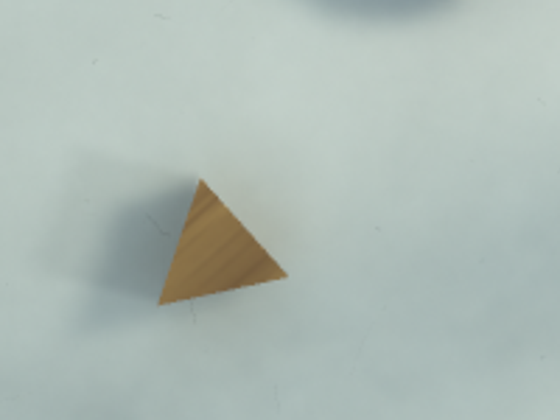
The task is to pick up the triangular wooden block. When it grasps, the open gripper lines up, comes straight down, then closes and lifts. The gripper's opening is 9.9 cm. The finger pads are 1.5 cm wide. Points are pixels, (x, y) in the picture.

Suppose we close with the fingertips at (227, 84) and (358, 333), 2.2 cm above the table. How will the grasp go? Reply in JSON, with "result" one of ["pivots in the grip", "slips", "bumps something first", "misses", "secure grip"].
{"result": "misses"}
